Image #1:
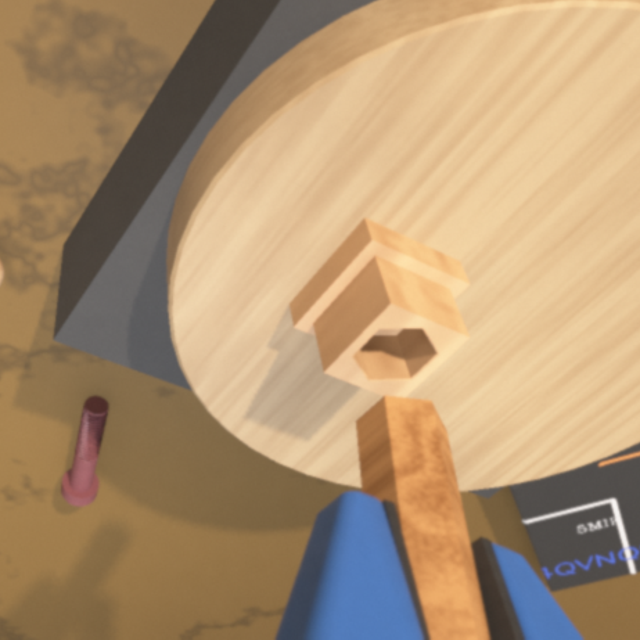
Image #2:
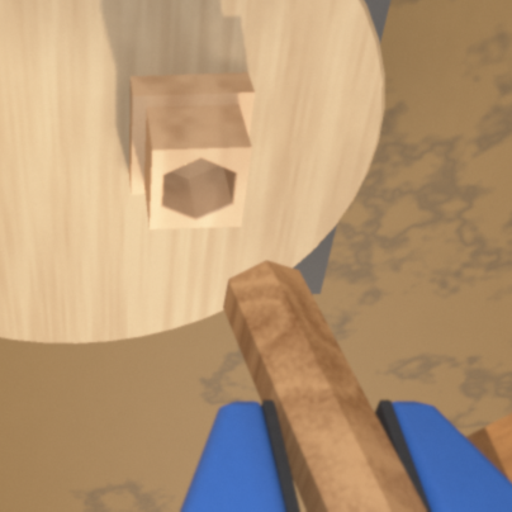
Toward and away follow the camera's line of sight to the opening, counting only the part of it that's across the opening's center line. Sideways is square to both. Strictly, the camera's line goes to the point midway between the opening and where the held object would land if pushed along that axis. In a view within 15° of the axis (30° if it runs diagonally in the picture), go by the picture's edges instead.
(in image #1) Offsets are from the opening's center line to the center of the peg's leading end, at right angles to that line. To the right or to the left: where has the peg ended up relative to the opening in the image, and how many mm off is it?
To the left, 1.9 mm
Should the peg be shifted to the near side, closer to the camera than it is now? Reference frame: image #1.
No
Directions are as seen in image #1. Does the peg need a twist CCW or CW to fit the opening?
It needs a 2° twist CCW.
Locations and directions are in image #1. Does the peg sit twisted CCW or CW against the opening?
It sits twisted 2° CW.
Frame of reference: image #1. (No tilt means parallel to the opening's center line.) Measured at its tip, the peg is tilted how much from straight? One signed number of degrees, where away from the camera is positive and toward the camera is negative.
+7°
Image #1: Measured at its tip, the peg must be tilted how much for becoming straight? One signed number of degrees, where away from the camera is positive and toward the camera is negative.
-7°
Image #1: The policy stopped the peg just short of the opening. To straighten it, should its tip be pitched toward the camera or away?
Its tip should be pitched toward the camera.
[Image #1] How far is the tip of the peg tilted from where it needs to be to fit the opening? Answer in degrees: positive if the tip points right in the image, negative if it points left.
+6°
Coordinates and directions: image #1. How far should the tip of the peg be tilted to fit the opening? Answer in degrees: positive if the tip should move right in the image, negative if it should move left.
-6°
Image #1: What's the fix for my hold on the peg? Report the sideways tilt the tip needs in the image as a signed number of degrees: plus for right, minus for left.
-6°
